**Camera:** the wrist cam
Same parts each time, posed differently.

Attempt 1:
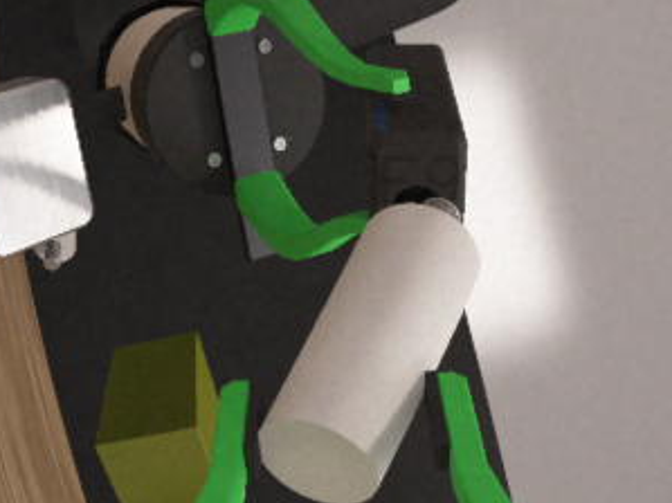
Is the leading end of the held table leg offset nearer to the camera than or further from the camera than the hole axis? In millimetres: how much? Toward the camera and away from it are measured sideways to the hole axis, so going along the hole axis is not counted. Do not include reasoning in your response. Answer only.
nearer, 3 mm

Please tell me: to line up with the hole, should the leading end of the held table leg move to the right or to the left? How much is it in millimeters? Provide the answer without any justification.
left, 4 mm

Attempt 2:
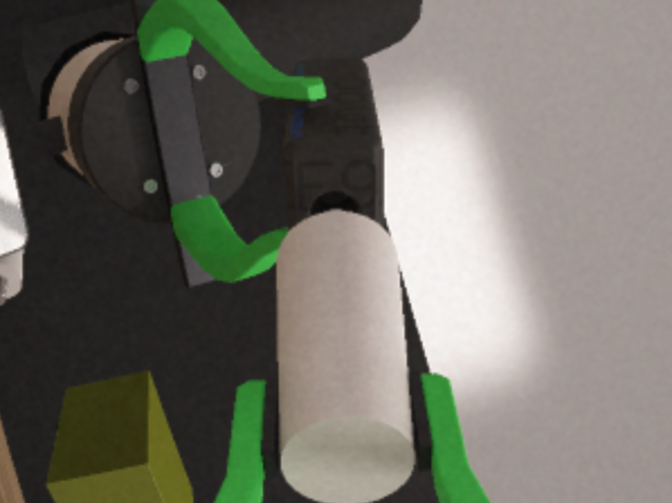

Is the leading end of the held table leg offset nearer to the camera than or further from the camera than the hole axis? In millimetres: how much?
0 mm

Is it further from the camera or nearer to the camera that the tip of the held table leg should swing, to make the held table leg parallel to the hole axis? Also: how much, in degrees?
0°

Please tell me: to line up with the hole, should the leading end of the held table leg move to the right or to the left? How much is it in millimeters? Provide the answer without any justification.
0 mm
